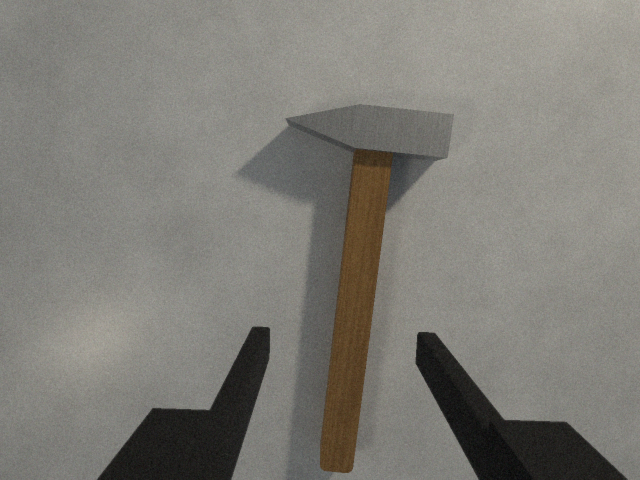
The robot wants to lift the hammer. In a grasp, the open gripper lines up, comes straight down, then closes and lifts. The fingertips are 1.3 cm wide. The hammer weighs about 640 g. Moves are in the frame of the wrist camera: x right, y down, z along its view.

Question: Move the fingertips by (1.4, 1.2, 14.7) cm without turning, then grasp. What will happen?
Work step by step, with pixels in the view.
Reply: Open fingertips: (313, 307) and (386, 310)
Their height above the table: 0.7 cm
Way in: clear.
The fingers overlap it by 1.5 cm from their tips.
Width at the pads: 2.6 cm
Once gripped, the pads press on it about 5° from head-on.
Weight: about 640 g
Center of mass: (377, 156), 11.4 cm horizontally from the middle of where it's gripped
That's more twist than the pads can resist.
Answer: It swings in the fingers, since they grip too far from its center of mass.

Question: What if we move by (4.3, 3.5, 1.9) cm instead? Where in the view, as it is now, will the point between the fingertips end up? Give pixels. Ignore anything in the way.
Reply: (440, 414)

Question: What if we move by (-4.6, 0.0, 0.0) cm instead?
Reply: (224, 345)
